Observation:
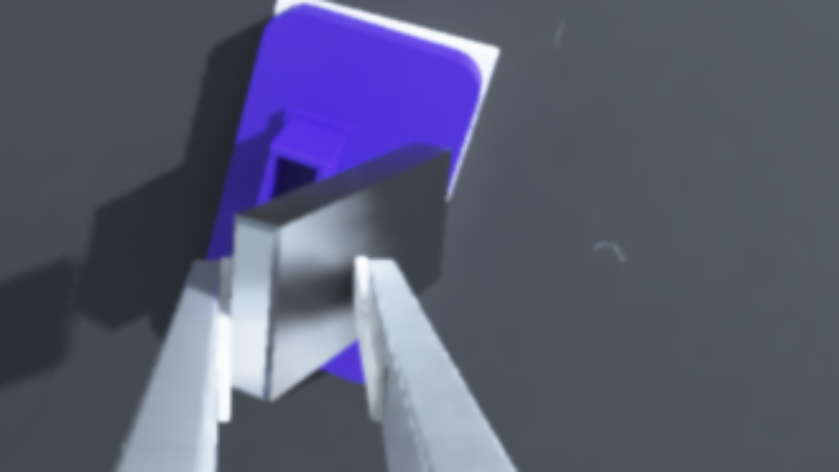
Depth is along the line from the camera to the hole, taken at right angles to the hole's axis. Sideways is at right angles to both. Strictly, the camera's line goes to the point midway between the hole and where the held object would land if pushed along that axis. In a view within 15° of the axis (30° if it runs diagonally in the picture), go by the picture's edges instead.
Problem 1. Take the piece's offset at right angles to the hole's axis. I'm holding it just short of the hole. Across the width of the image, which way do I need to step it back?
To the left.
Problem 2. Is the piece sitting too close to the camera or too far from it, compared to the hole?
Too close
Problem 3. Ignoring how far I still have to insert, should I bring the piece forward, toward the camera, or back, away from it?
I should bring it back.
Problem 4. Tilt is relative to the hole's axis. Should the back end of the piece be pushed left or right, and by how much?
Right, 19°
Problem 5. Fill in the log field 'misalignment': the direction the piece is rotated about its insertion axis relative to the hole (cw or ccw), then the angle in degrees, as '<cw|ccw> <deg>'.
ccw 13
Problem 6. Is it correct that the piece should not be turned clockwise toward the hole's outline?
No
